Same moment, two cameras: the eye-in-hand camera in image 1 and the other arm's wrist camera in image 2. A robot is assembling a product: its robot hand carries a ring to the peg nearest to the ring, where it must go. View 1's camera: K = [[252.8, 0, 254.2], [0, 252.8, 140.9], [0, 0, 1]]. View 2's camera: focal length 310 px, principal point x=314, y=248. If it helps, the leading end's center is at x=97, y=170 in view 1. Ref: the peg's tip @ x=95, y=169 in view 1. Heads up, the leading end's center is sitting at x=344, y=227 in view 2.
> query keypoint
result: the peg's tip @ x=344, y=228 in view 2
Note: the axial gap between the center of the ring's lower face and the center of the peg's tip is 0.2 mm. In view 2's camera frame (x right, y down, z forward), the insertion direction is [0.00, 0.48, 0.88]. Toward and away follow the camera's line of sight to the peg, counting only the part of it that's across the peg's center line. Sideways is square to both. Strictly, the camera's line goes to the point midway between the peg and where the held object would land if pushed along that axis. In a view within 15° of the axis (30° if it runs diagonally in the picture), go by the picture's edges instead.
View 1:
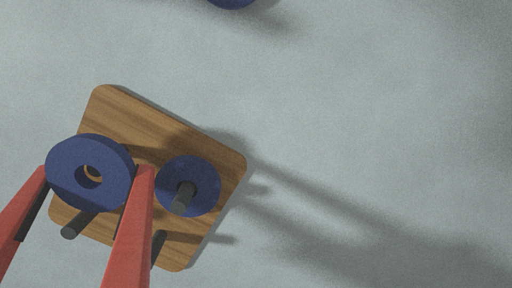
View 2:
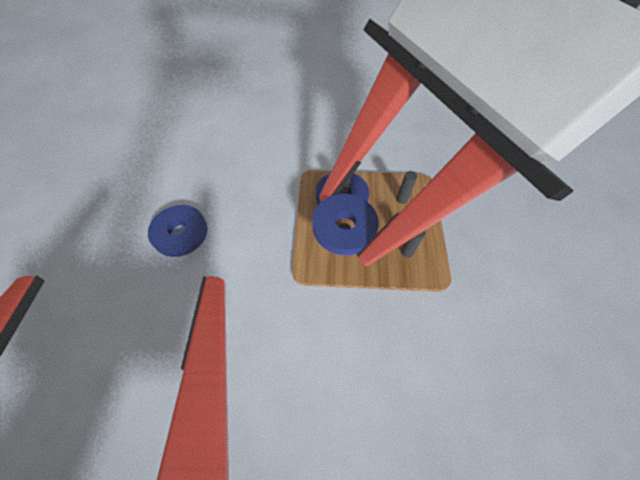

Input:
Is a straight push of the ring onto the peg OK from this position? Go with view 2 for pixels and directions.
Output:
Yes. It's lined up and straight, so guide it straight on.
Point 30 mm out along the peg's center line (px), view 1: x=49, y=203
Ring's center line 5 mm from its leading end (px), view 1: x=91, y=175
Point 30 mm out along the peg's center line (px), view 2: x=349, y=198
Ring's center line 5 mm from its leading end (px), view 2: x=345, y=222
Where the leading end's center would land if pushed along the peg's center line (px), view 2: x=344, y=227
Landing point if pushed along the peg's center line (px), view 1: x=97, y=170
